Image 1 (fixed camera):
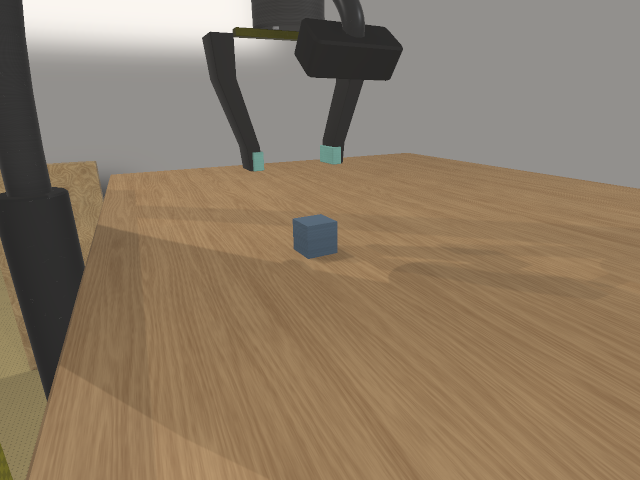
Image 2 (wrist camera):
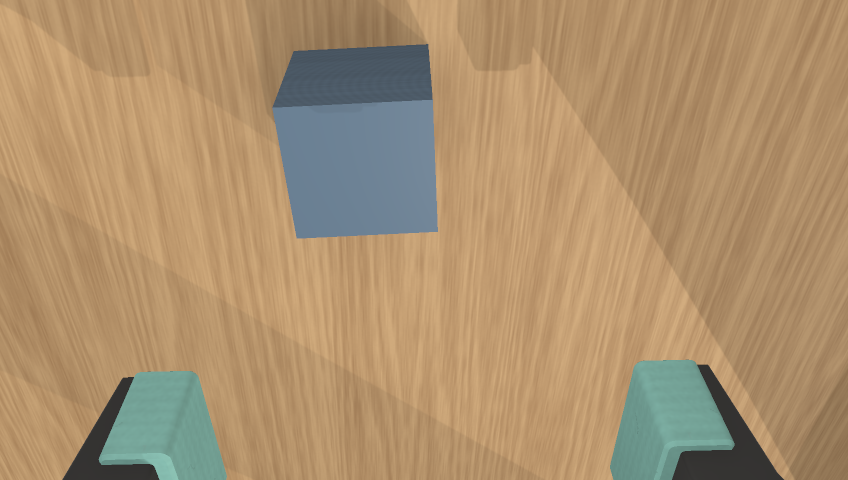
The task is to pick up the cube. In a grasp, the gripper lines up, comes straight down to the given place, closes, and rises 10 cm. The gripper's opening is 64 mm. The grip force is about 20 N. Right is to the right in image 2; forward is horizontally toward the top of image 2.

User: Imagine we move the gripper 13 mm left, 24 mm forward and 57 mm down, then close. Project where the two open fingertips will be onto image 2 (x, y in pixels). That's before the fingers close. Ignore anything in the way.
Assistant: (194, 125) and (506, 120)

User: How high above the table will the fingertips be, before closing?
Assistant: 20 mm

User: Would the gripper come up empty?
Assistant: No.
